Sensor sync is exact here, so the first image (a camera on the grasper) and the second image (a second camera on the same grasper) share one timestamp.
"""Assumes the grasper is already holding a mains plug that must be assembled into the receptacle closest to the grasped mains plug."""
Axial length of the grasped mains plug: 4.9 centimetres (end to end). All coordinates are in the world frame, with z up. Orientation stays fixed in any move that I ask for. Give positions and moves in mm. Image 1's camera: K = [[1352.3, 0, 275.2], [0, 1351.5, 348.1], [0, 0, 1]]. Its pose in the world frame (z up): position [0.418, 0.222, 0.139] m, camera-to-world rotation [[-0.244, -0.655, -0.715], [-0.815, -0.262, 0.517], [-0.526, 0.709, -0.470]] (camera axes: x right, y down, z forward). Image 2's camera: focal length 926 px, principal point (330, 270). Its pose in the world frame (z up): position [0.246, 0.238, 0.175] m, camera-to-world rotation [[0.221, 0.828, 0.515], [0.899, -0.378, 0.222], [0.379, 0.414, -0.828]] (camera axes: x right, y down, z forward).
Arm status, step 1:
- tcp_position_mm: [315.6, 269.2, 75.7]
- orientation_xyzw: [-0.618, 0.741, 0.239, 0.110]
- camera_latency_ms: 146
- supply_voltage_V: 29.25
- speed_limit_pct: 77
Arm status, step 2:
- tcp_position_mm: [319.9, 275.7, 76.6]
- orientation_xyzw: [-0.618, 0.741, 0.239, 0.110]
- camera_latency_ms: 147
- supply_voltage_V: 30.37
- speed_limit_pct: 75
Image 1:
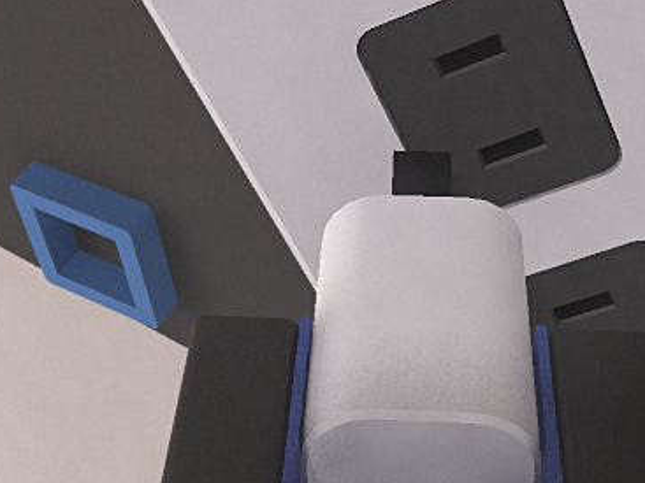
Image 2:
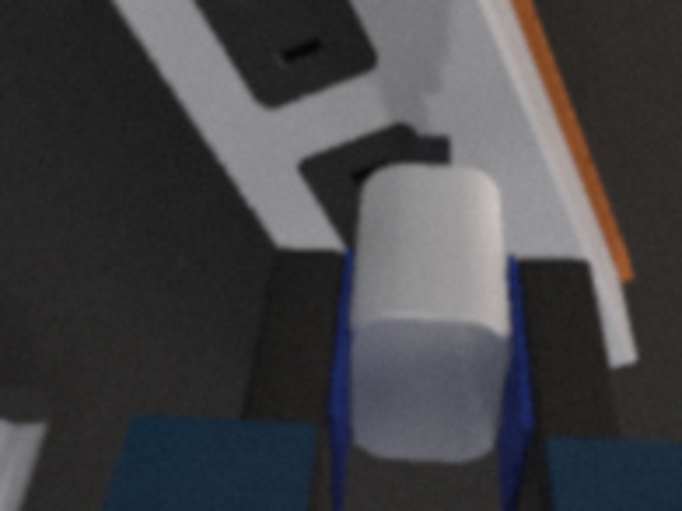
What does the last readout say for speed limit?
75%

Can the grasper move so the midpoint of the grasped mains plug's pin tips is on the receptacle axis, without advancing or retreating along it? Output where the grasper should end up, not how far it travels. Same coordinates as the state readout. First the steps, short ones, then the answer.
Now at [319.9, 275.7, 76.6]
Move by [8.3, -7.7, -5.7]
x: 319.9 + 8.3 = 328.2
y: 275.7 - 7.7 = 268.0
z: 76.6 - 5.7 = 70.9
Answer: [328.2, 268.0, 70.9]

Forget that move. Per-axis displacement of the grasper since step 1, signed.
[4.3, 6.5, 0.9]
